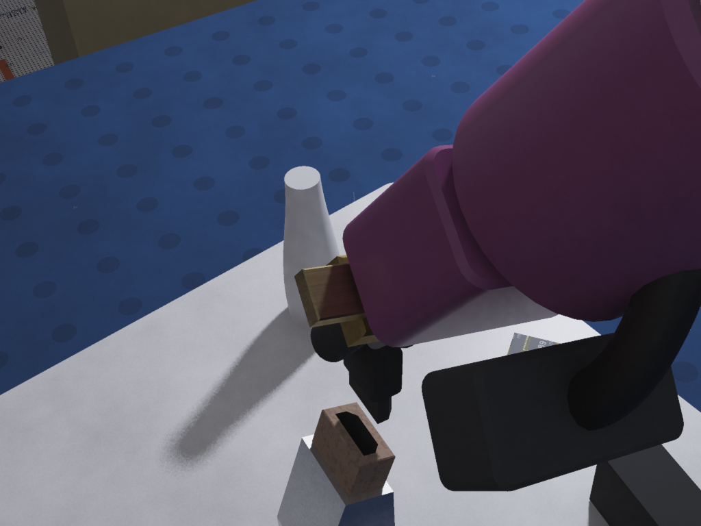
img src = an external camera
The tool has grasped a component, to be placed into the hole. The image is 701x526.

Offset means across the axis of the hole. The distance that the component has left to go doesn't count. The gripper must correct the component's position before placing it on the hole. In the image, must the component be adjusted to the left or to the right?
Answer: To the left
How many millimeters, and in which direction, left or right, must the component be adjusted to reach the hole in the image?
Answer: 0.7 mm, left
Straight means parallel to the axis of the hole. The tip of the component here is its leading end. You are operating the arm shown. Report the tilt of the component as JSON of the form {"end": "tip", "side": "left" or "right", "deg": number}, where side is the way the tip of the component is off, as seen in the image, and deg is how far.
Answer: {"end": "tip", "side": "right", "deg": 12}
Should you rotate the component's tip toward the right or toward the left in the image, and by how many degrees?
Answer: Toward the left, 12°
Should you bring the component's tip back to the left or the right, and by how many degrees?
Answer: The left, 12°
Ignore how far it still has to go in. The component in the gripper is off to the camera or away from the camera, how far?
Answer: Away from the camera, 6.3 mm.
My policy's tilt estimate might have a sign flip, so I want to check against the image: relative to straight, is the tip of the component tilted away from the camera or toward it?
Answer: The tip is tilted away from the camera.
